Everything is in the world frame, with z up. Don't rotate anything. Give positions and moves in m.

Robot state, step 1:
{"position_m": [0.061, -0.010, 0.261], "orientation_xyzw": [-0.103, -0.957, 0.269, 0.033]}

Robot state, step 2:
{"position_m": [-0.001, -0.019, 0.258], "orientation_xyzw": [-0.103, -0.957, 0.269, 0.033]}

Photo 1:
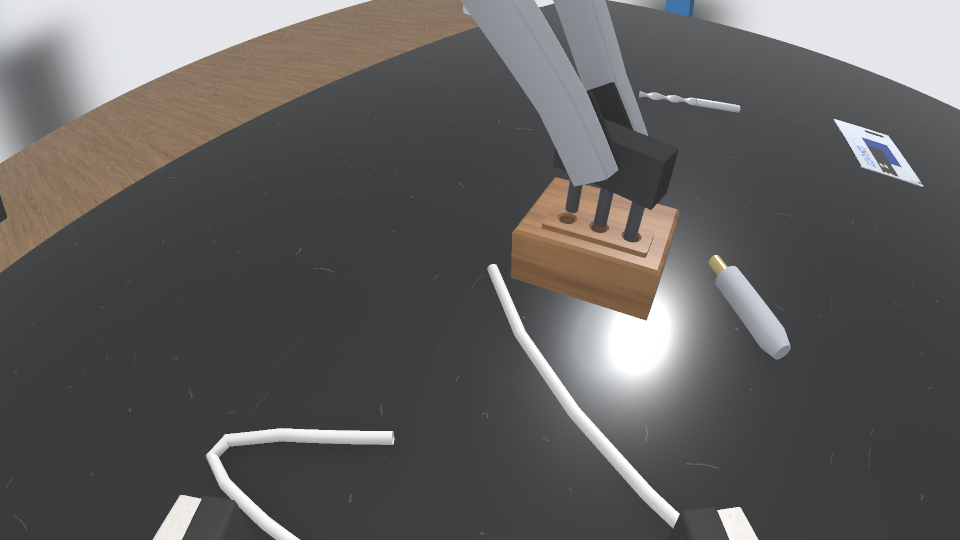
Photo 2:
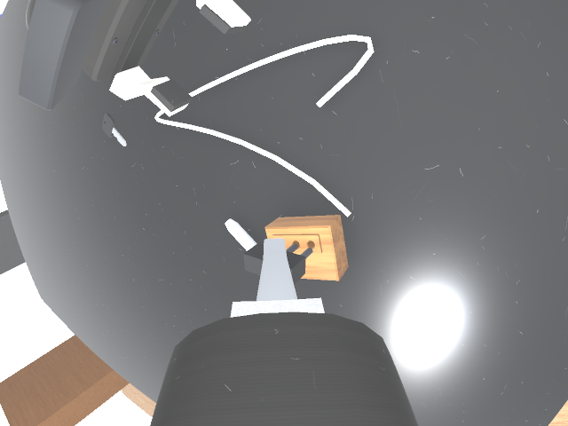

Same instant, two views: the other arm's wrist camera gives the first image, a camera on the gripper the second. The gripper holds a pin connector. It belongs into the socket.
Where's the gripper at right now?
[-0.001, -0.019, 0.258]

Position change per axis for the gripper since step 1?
[-0.062, -0.009, -0.003]

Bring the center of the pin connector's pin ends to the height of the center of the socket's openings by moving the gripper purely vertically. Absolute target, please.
[-0.001, -0.019, 0.257]

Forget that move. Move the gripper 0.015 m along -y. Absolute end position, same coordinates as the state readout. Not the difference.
[-0.001, -0.034, 0.258]
